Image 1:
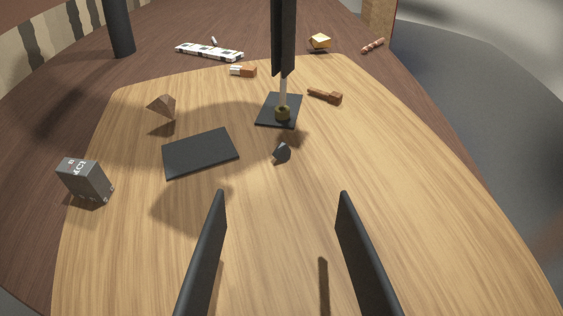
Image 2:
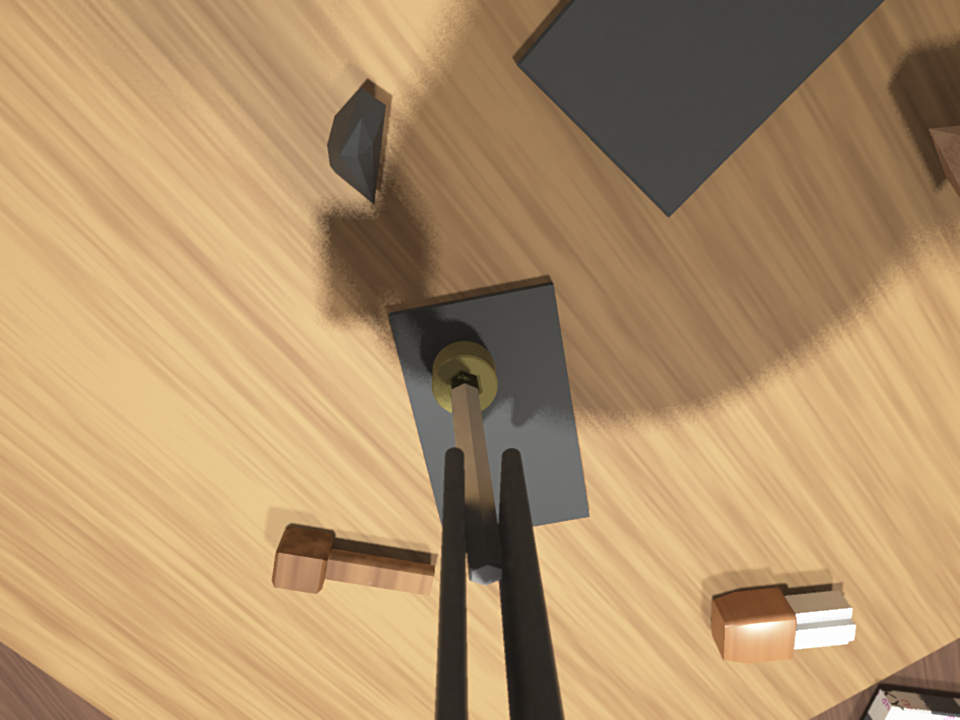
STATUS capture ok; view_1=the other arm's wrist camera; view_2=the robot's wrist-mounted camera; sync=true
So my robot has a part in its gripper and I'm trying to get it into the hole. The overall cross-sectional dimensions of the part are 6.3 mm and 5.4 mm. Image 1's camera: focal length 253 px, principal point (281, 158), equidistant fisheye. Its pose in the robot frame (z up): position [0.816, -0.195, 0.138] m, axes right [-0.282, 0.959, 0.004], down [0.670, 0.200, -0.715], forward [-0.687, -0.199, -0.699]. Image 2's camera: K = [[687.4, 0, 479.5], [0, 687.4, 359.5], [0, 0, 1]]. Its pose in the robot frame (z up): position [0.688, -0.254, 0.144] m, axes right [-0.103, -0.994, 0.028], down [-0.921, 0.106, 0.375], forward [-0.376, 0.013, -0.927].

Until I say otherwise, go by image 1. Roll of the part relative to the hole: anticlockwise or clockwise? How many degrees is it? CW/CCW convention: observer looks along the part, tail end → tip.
13 degrees clockwise
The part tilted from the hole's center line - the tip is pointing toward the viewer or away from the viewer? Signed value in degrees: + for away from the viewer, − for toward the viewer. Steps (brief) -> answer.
If it were straight, the part would be seen about 58° from end-on
It's seen about 74° from end-on
Its tail end leans 74 - 58 = 16° away from the viewer, so its tip points toward the viewer
Answer: -16
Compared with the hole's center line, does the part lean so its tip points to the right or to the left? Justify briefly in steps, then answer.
Tip at (282, 105)
20 mm back along its center line: (283, 83)
If it were straight, that would be at (282, 85)
The difference has a component of 0.8 px to the right
At about 1.15 px/mm, that's 0.8 / 1.15 = 0.7 mm
Its tail end leans asin(0.7 / 20) = 2° that way, so its tip points to the left
Answer: left
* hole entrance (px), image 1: (282, 108)
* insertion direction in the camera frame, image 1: [0.00, 0.72, 0.70]
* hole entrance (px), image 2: (464, 386)
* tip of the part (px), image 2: (464, 393)
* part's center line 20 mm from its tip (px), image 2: (473, 465)
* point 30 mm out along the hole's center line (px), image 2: (465, 458)
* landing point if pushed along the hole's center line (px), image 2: (464, 386)
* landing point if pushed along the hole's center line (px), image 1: (282, 108)
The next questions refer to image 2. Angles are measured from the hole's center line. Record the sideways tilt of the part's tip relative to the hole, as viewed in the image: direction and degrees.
Left, 4°
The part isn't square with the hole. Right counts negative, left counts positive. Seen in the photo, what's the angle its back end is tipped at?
-4°
